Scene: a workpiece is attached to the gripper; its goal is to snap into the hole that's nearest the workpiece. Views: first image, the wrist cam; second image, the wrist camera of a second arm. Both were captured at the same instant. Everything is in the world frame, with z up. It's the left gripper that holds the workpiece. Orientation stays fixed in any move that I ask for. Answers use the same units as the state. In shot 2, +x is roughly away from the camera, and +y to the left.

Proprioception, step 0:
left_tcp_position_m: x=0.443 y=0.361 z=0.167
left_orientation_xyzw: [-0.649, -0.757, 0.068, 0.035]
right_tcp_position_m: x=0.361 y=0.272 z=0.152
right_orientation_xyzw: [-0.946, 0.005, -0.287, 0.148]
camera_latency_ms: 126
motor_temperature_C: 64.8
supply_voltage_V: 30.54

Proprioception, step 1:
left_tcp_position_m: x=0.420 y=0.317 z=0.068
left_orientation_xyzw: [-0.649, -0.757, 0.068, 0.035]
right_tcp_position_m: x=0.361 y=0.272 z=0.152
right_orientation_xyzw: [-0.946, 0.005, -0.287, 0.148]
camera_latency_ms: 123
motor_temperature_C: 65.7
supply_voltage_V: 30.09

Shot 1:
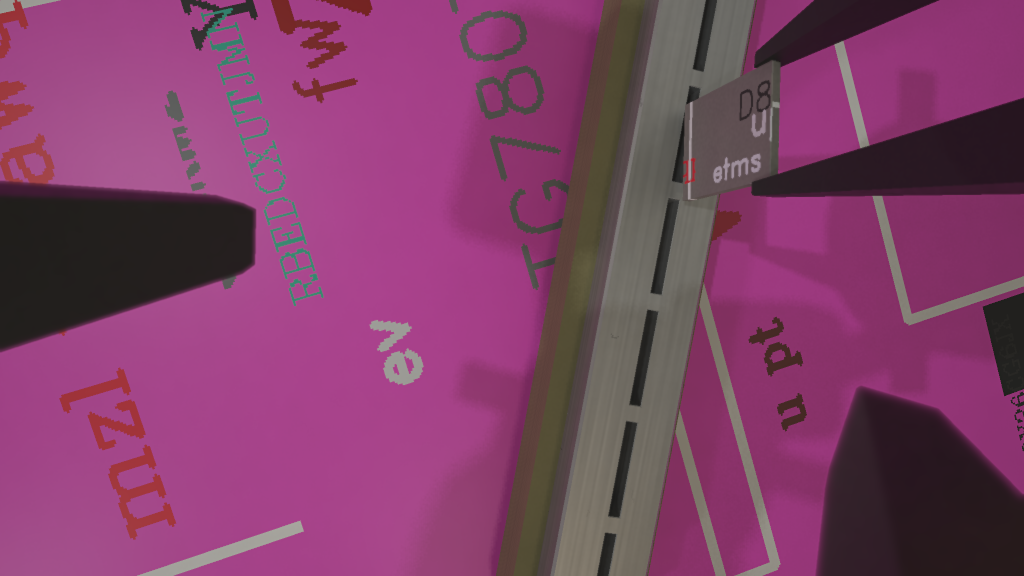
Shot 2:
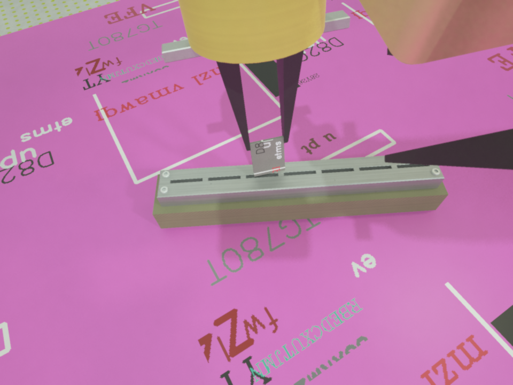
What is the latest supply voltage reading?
30.09 V
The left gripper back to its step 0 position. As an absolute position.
x=0.443 y=0.361 z=0.167
